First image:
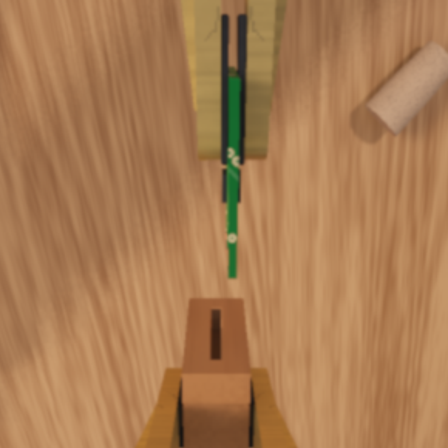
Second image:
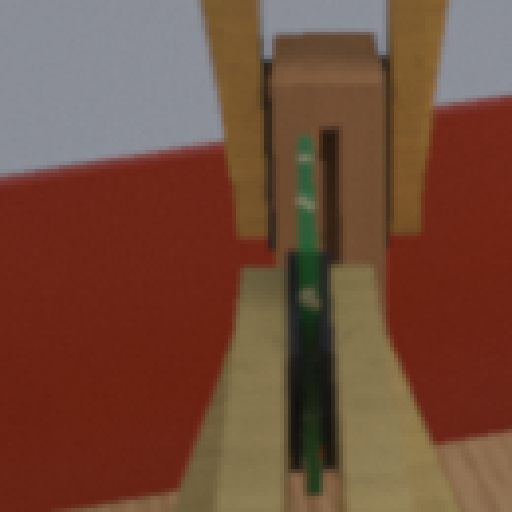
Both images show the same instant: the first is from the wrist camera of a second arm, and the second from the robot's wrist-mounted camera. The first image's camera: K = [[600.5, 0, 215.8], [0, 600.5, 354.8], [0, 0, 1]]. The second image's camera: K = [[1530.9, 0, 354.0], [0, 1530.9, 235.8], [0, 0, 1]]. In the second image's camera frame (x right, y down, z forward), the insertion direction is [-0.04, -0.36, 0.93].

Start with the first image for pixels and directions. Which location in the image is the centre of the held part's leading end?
(230, 255)
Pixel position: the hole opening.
(216, 331)
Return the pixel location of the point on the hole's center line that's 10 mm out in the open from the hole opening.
(216, 289)
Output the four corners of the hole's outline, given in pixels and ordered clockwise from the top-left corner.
(211, 308), (221, 308), (221, 359), (210, 359)
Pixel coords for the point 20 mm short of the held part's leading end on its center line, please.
(232, 149)
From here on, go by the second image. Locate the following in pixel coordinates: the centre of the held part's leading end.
(307, 243)
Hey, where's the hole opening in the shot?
(330, 226)
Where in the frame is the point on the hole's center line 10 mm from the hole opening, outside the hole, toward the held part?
(332, 257)
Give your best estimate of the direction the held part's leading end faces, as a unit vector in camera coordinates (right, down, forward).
[-0.04, -0.36, 0.93]
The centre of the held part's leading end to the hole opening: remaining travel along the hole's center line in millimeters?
19.4 mm
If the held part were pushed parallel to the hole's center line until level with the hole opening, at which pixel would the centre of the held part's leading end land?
(305, 183)
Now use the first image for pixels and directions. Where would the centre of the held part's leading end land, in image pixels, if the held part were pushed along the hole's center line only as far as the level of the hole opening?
(229, 343)
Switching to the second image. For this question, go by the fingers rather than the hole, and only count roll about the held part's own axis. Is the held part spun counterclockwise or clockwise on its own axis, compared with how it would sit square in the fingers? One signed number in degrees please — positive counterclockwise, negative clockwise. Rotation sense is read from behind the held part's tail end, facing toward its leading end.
0
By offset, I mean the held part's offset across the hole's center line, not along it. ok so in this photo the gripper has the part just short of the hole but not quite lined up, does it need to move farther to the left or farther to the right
farther to the right
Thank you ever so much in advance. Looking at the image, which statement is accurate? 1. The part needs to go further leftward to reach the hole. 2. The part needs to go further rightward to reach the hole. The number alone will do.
2
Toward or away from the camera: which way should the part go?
Away from the camera
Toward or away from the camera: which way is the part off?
Toward the camera
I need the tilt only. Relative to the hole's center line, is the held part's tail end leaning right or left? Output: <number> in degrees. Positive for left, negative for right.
0
